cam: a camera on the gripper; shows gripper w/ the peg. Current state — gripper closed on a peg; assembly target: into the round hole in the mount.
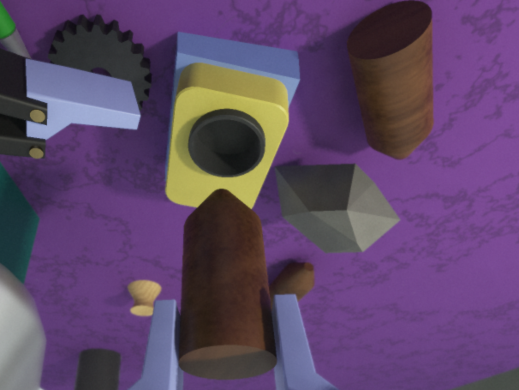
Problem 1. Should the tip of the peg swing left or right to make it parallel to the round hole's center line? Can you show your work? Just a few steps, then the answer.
Tip at (221,196)
50 mm back along its center line: (225,307)
If it were straight, that would be at (211,310)
The difference has a component of 13.7 px right
At about 3.07 px/mm, that's 13.7 / 3.07 = 4.5 mm
Its tail end leans asin(4.5 / 50) = 5° that way, so its tip points left
Answer: right
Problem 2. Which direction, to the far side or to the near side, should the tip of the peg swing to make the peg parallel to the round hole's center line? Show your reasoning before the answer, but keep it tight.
If it were straight, the peg would be seen about 47° from end-on
It's seen about 44° from end-on
Its tail end leans 47 - 44 = 3° to the near side, so its tip points to the far side
Answer: near side
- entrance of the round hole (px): (226,149)
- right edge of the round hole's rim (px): (260,152)
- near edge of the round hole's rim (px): (228,119)
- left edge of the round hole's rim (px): (192,147)
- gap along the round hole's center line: 25.4 mm
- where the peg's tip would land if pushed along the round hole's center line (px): (225,152)
